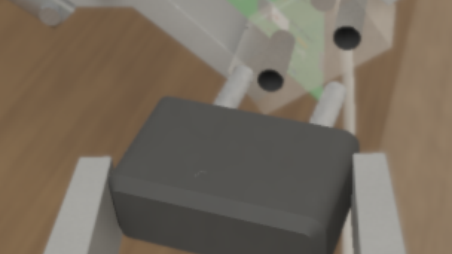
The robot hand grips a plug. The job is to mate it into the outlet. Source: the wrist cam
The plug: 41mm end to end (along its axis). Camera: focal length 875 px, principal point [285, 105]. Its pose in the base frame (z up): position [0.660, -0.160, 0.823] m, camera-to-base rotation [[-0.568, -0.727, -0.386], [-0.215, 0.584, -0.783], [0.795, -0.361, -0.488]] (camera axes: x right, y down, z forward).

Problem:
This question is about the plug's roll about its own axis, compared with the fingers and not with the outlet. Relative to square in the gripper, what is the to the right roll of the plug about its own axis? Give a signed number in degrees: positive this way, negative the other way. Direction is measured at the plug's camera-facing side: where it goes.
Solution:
-1
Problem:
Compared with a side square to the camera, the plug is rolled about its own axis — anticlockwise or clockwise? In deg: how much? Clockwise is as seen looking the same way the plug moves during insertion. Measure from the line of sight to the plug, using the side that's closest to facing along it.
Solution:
anticlockwise, 23°
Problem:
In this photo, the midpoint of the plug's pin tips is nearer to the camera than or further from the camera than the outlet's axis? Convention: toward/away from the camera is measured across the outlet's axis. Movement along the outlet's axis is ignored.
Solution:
further
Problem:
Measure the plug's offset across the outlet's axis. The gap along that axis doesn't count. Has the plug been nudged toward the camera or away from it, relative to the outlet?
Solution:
Away from it
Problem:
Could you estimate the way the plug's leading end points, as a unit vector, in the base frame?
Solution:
[0.02, -0.99, 0.14]
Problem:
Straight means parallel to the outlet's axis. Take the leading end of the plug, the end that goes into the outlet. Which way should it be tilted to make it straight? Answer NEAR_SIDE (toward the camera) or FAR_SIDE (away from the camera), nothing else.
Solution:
FAR_SIDE
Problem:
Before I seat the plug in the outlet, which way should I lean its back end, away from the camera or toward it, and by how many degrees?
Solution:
Toward the camera, by 10 degrees.
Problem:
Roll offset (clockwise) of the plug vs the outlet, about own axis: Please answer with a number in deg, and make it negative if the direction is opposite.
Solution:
+36
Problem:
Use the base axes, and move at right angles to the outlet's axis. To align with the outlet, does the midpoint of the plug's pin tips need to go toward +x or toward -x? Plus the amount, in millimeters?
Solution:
-x, 1 mm
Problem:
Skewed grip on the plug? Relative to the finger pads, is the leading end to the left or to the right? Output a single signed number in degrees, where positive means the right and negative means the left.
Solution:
+18
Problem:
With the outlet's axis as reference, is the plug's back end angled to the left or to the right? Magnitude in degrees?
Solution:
left, 8°
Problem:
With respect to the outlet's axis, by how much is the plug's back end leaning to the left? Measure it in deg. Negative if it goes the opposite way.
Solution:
+8
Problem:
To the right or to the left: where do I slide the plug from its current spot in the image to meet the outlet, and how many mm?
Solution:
To the right, 2 mm
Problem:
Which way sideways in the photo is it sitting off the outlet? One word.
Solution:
left
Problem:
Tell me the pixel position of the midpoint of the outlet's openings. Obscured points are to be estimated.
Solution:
[307, 59]
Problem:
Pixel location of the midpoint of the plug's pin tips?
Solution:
[289, 80]
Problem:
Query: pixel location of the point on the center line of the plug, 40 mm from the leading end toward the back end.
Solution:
[213, 232]
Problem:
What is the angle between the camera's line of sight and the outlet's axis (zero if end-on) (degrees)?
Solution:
32°
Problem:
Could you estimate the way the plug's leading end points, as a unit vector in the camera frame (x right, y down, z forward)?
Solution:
[0.32, -0.64, 0.70]
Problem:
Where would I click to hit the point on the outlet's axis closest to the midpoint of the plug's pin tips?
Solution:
[303, 77]
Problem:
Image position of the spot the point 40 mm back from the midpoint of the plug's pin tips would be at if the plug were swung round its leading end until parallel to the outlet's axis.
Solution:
[252, 214]
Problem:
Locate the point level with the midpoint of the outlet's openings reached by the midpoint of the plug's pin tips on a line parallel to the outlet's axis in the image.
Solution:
[294, 63]
